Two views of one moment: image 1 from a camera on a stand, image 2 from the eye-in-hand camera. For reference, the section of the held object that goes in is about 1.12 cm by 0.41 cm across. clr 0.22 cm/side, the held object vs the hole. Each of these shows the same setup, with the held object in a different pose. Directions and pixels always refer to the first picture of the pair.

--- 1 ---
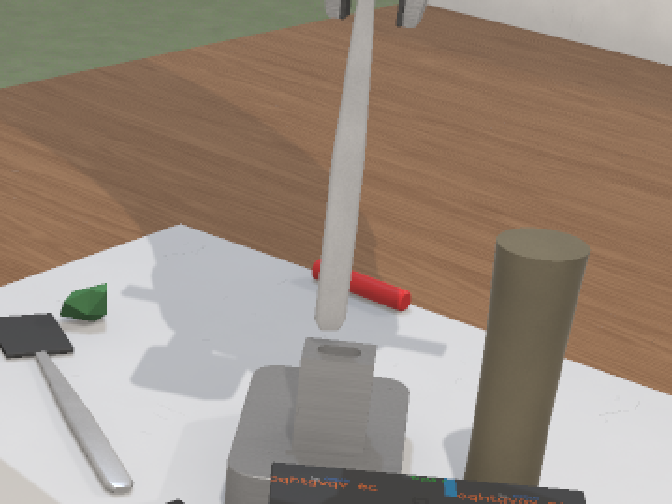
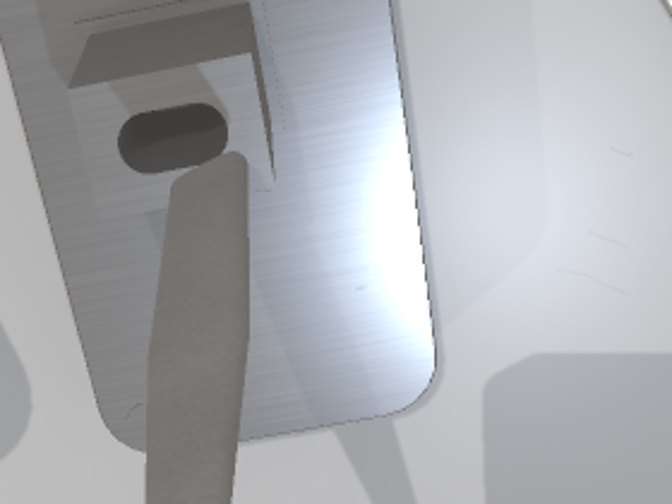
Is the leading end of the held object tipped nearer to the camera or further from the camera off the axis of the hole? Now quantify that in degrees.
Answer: 0°

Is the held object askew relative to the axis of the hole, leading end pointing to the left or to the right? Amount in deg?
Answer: 0°

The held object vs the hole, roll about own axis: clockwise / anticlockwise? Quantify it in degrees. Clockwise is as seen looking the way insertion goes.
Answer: anticlockwise, 16°

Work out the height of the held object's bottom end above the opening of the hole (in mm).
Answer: 6.4 mm

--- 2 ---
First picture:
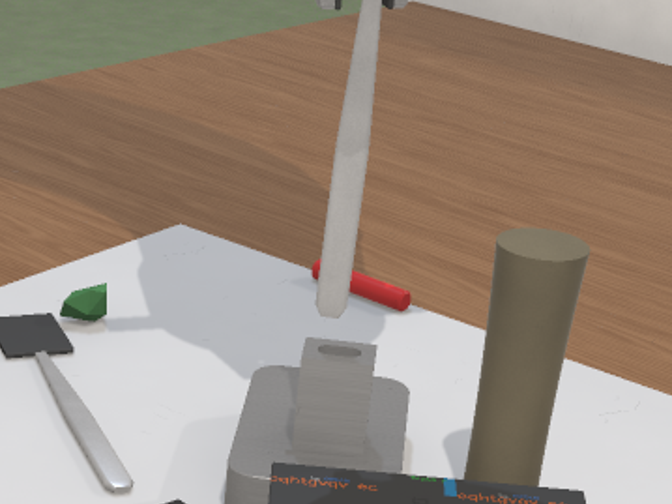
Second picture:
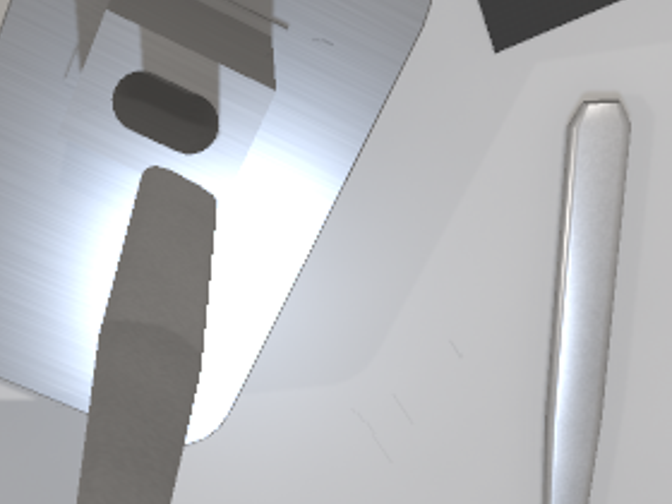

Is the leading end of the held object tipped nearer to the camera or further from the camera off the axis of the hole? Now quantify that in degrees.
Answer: further, 1°

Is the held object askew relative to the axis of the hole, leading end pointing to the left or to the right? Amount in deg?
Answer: left, 1°

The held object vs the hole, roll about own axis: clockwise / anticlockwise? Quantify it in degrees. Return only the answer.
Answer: clockwise, 3°

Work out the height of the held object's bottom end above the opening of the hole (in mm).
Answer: 10.5 mm

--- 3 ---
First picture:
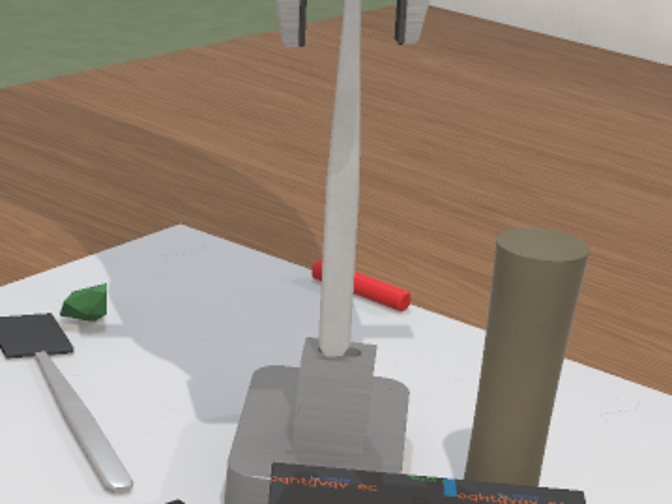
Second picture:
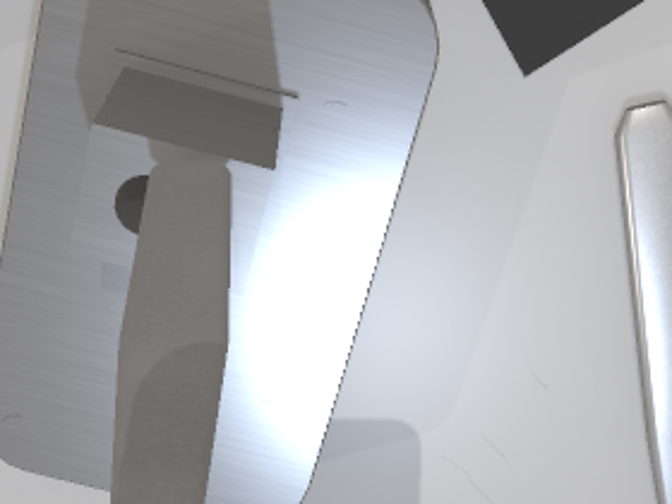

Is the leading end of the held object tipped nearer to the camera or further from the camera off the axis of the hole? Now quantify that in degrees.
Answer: 0°

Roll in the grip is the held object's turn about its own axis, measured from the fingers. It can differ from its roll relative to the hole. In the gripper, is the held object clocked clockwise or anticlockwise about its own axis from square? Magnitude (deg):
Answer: 0°

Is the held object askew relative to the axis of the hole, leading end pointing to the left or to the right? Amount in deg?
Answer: right, 3°

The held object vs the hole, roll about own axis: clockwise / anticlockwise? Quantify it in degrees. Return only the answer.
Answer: anticlockwise, 14°

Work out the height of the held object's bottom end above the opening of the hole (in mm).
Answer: 1.2 mm

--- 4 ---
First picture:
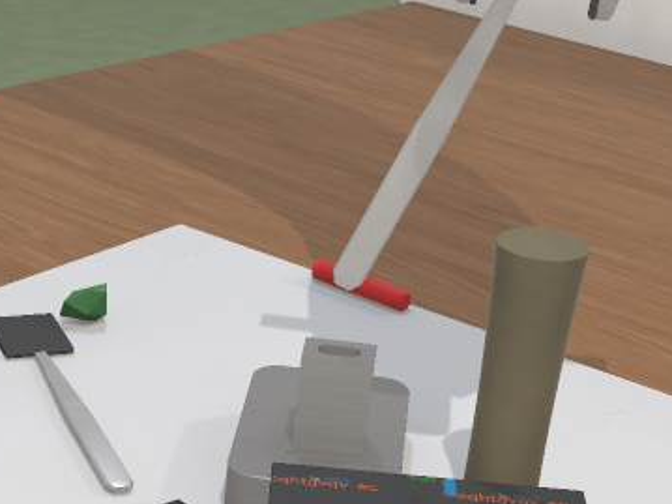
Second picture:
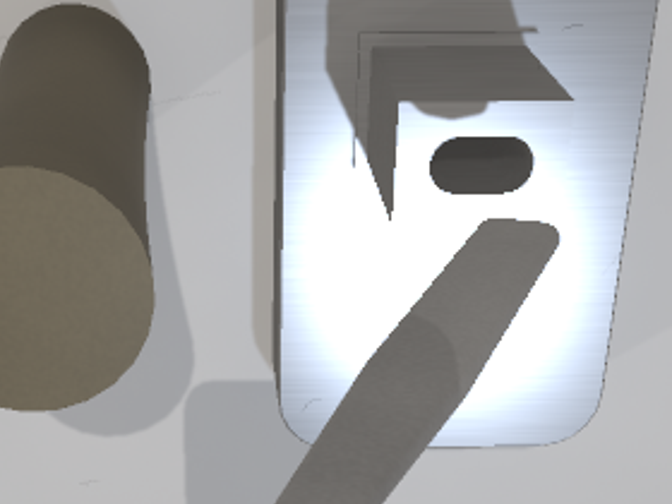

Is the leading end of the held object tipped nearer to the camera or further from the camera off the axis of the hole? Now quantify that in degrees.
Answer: further, 5°

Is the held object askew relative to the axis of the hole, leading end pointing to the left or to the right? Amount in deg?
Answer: left, 21°

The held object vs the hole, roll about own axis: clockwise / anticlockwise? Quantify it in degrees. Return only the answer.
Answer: 0°

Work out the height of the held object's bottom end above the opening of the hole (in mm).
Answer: 24.0 mm

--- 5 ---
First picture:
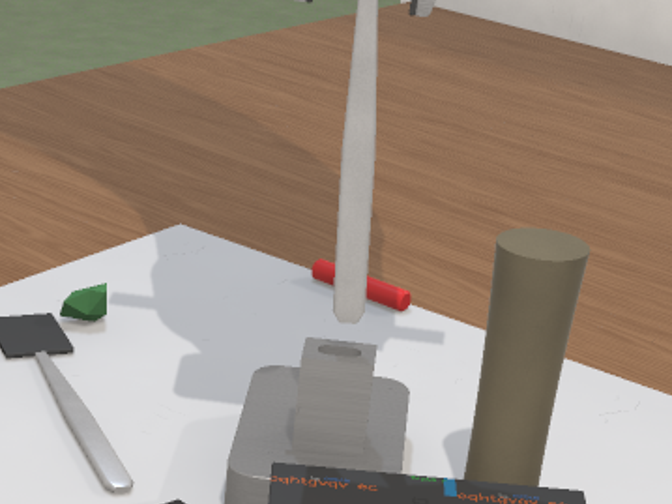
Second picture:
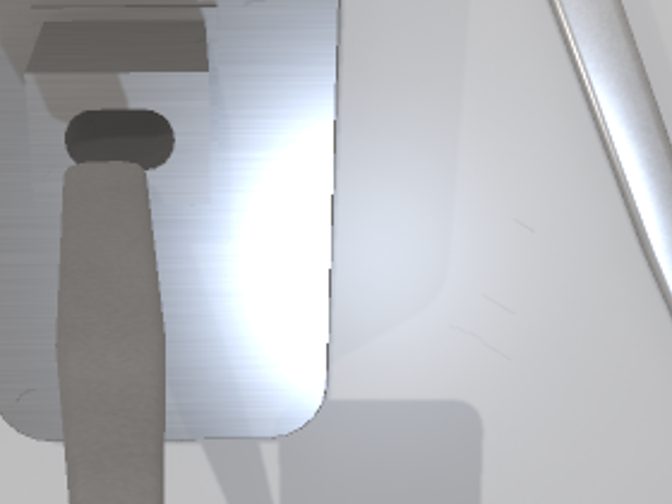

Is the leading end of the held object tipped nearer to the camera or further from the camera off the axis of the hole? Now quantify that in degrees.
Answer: 0°

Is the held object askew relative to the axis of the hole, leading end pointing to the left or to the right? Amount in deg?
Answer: right, 3°

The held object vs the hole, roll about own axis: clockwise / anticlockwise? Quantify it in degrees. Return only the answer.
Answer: 0°

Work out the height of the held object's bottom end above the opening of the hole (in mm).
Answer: 10.9 mm
